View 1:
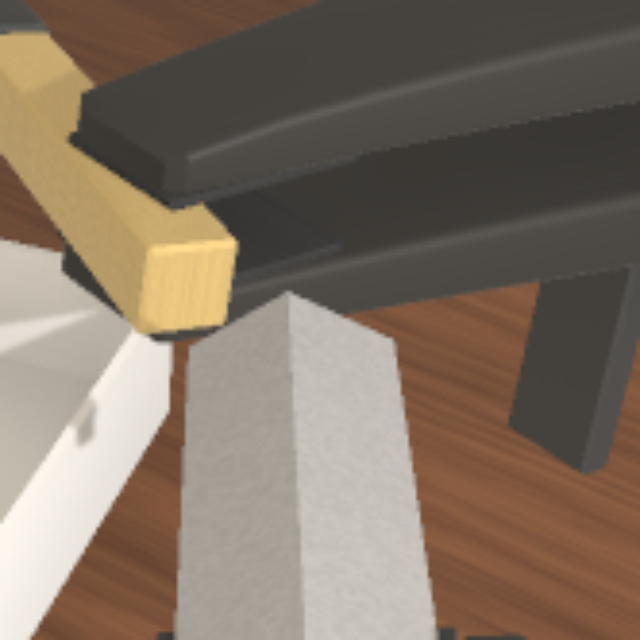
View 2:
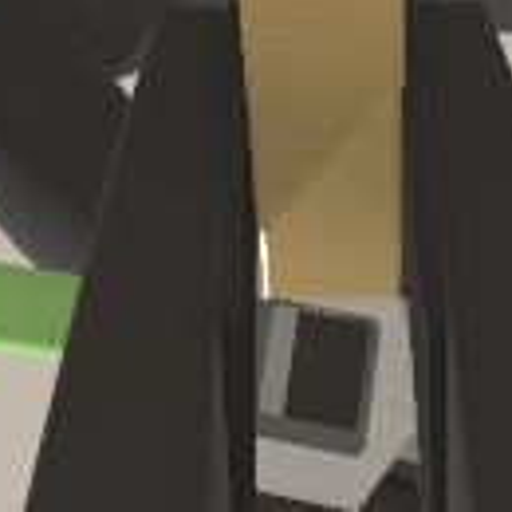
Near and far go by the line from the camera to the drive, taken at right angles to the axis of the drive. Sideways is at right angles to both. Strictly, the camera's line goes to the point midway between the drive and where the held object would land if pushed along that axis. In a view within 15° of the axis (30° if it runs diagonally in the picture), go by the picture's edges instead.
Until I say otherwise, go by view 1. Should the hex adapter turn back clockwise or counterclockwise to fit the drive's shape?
clockwise
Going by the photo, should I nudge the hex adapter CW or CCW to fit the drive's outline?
Nudge it 11° CW.
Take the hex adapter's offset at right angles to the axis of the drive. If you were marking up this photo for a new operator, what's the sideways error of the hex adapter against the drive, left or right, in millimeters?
Right, 1.2 mm
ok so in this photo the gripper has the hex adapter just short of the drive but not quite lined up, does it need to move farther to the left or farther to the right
farther to the left
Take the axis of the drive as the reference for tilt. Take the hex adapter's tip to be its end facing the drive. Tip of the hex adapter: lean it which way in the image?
Left
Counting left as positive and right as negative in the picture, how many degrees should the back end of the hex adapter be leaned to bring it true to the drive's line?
-19°
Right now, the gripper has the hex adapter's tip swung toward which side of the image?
Right
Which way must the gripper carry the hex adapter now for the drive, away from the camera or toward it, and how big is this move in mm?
Away from the camera, 1.5 mm.
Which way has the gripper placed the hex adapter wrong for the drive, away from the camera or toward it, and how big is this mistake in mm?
Toward the camera, 1.5 mm.
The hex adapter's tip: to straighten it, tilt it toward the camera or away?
Toward, by 18°.
